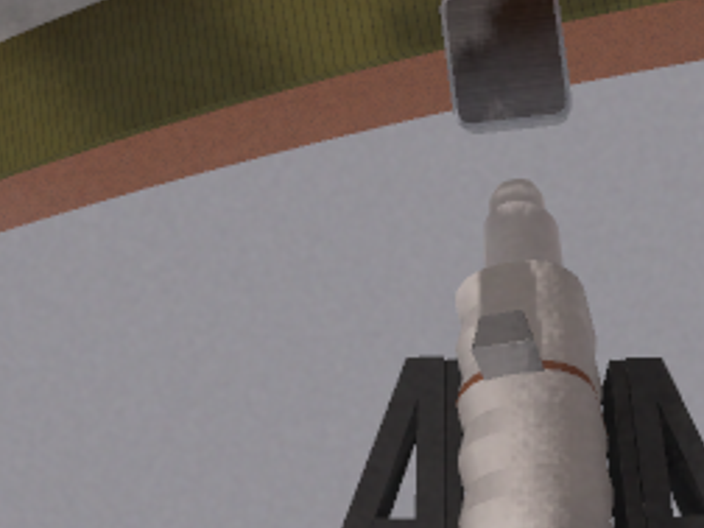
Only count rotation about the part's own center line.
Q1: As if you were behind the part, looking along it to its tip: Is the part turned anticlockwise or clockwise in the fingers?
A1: anticlockwise

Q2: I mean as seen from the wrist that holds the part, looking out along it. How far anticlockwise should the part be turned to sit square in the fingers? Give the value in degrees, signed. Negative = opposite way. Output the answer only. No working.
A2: -16

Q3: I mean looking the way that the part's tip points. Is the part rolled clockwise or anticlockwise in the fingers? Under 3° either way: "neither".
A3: anticlockwise
